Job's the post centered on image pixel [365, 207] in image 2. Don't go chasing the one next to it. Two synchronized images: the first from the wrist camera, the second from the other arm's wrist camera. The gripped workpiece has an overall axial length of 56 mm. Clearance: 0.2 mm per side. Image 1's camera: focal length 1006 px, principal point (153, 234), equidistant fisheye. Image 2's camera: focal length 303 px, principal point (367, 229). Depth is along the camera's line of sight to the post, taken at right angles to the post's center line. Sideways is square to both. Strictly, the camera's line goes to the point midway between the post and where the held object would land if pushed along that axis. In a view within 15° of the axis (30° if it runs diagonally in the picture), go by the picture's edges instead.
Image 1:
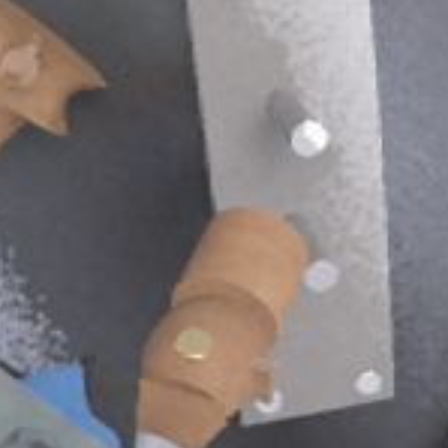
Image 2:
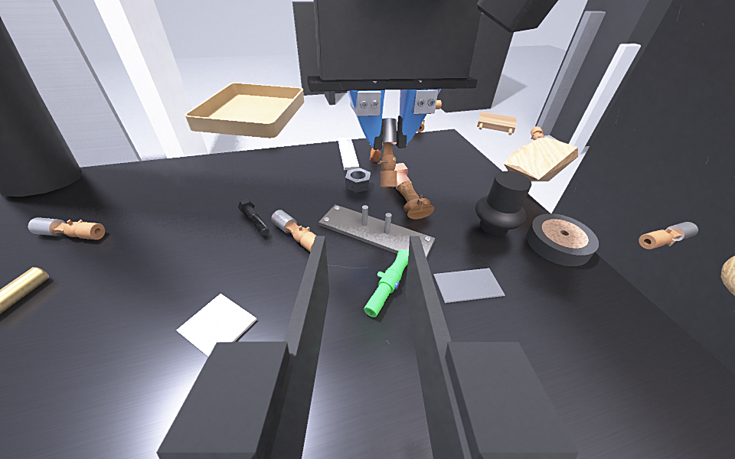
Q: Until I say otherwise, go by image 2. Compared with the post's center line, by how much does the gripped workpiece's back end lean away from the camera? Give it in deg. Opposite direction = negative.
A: 36

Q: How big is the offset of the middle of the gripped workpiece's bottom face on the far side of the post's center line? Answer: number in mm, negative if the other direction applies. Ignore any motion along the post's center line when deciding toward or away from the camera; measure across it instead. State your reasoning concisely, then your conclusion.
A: Image 2: leading end at (388, 186), post at (365, 207)
Image 1: leading end at (258, 245), post at (321, 275)
Let g be the gap along the axis, d the offset away from image 2's camera, and s the offset to the right in image 2
s ≈ 19.6 mm
In image 2 it looks 18.1 mm out along the axis: 0.78 g + 0.62 d - 0.03 s = 18.1
In image 1 it looks -5.3 mm across the axis (right is positive): -1.0 d - 0.01 s = -5.3
Solving: g = 19.9 mm, d = 5.1 mm
Final answer: 5.1

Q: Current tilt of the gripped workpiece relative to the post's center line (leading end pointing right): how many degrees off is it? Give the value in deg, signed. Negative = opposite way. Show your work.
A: Leading end at (388, 186)
50 mm back along its center line: (387, 126)
If it were straight, that would be at (394, 131)
The difference has a component of 5.4 px left
At about 1.26 px/mm, that's 5.4 / 1.26 = 4.3 mm
Its back end leans asin(4.3 / 50) = 5° that way, so its leading end points right
Final answer: 5

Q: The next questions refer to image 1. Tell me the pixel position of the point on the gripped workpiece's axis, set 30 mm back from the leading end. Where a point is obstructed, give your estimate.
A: (172, 424)

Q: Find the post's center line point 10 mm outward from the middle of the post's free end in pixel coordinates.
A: (337, 304)

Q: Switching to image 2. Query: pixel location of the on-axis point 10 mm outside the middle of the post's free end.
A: (365, 198)

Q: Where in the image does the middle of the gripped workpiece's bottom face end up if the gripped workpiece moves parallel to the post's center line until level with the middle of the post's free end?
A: (387, 205)

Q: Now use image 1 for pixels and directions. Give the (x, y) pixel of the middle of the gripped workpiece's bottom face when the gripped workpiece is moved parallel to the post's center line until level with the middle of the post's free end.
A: (234, 193)
